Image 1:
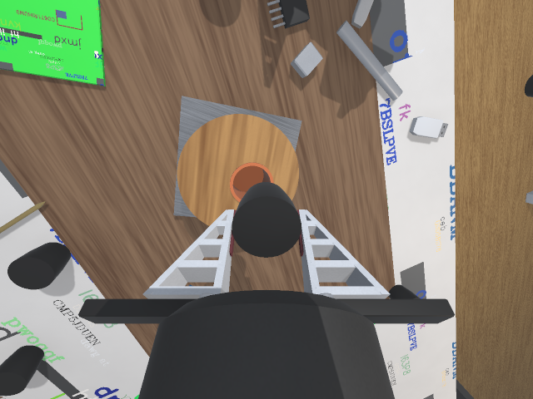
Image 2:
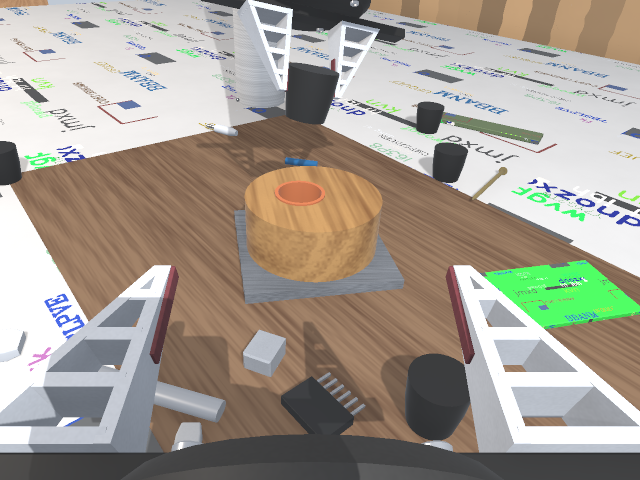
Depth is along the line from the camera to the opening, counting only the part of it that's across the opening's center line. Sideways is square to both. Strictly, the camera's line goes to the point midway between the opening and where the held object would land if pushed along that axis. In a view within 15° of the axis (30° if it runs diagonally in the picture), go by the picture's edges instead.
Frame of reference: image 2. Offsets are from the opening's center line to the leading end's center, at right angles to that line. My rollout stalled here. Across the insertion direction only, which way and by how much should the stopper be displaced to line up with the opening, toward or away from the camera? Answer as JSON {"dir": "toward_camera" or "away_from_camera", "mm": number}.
{"dir": "away_from_camera", "mm": 4}
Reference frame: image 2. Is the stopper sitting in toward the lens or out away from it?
in
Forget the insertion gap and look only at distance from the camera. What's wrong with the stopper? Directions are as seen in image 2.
Too close to the camera.
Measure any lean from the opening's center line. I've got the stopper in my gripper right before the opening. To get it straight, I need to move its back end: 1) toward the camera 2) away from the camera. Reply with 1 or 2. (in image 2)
1
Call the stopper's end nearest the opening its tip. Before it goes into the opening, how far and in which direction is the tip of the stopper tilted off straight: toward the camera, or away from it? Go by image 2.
6.4° toward the camera
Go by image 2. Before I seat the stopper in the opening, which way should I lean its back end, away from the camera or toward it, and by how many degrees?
Toward the camera, by 6.4 degrees.
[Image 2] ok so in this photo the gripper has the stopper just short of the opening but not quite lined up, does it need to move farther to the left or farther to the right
farther to the left
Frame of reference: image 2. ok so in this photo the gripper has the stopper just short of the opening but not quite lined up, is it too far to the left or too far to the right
too far to the right
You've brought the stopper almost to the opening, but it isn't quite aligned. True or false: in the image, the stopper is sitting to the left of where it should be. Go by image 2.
False
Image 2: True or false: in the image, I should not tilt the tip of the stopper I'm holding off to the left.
True
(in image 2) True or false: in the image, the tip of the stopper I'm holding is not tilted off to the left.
False
